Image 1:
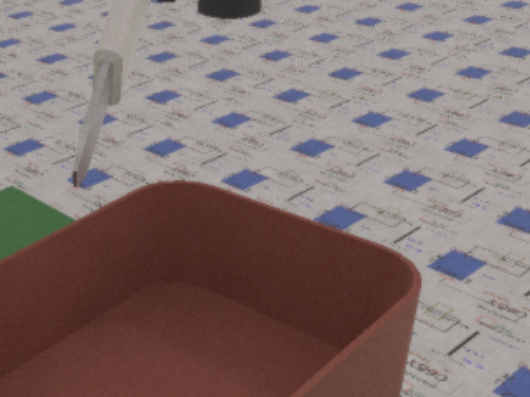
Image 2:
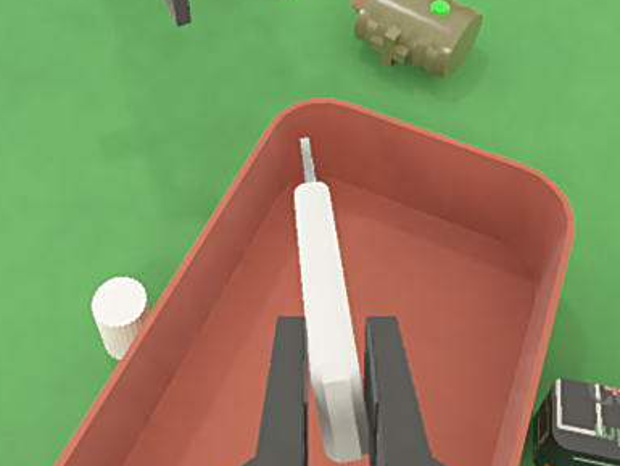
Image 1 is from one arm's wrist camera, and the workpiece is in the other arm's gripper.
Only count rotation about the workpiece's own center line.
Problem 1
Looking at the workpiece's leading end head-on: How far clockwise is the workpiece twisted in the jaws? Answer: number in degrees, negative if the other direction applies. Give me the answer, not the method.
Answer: 9

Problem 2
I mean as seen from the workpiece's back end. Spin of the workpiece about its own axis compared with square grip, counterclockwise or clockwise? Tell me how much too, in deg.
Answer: 9 degrees counterclockwise
